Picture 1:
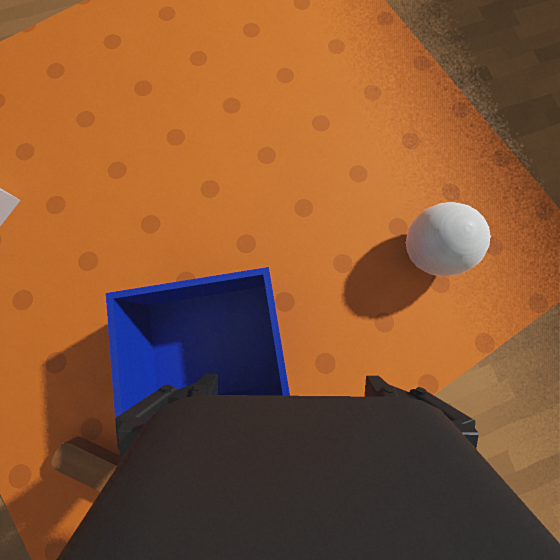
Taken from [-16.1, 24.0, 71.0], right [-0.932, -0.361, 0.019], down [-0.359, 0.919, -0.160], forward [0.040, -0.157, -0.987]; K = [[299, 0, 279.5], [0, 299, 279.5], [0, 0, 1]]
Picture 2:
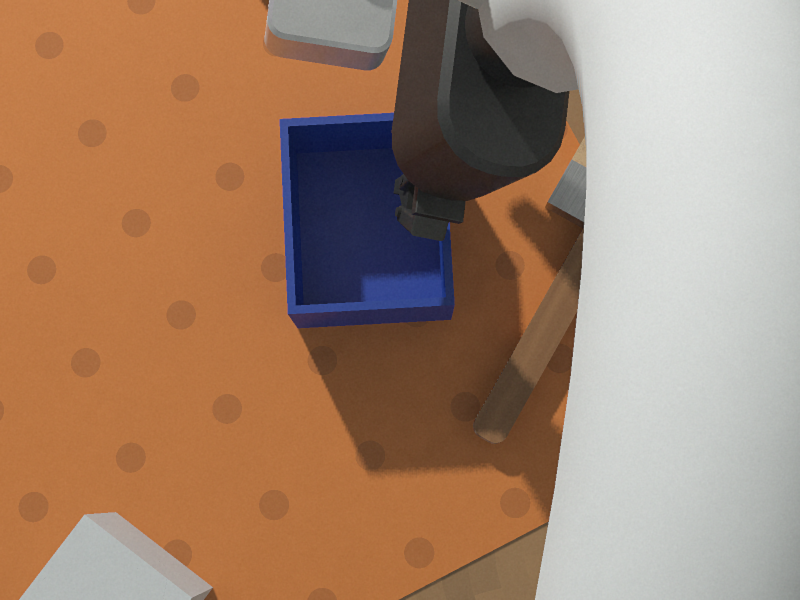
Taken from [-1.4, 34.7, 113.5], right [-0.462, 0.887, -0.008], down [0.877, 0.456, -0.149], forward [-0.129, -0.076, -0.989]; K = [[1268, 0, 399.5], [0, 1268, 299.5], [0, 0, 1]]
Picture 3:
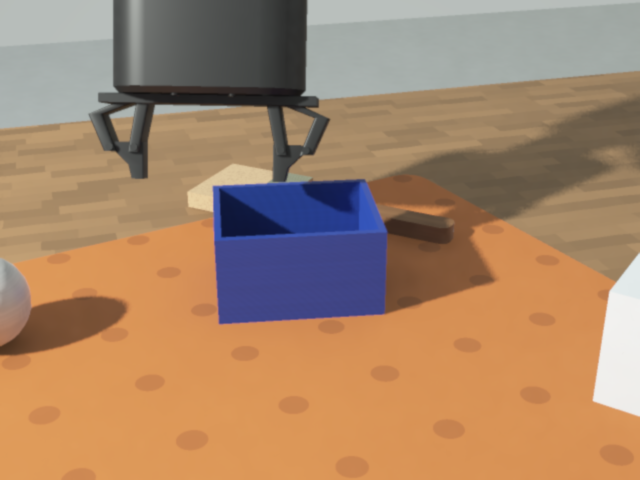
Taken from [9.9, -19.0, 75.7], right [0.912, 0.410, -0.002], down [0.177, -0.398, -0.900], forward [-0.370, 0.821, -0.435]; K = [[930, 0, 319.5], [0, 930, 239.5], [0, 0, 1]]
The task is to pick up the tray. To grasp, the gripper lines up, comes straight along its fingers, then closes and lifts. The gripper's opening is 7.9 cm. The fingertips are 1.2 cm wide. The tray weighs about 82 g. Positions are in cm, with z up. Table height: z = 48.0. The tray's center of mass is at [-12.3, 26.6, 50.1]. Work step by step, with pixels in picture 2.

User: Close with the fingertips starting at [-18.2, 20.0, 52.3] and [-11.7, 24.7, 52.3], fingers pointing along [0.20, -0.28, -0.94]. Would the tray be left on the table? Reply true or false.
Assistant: Open fingertips: [304, 54] and [326, 207]
Their height above the table: 4.3 cm
Way in: clear.
The fingers overlap it by 1.3 cm from their tips.
Width at the pads: 0.4 cm
Once gripped, the pads press on it head-on.
Weight: about 82 g
Center of mass: [368, 224]
The pads can hold that.
Answer: false
